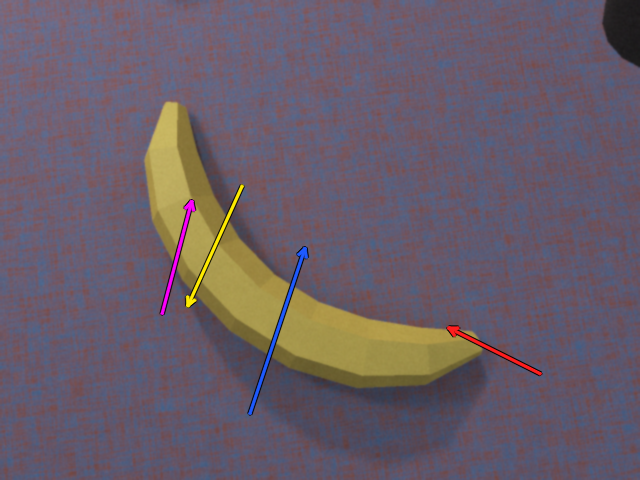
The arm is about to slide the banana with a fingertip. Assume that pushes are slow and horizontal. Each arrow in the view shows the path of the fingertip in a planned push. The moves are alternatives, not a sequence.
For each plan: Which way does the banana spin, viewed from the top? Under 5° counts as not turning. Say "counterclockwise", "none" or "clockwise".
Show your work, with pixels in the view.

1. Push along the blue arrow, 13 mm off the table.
Center of mass: (269, 281)
Path: (250, 413) to (304, 248)
Looking along the push, its line passes 11 mm right of the center of mass.
Pushing on the right turns it counterclockwise.
Answer: counterclockwise

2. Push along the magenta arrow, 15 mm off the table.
Center of mass: (269, 281)
Path: (162, 313) to (191, 201)
Looking along the push, its line passes 46 mm left of the center of mass.
Pushing on the left turns it clockwise.
Answer: clockwise
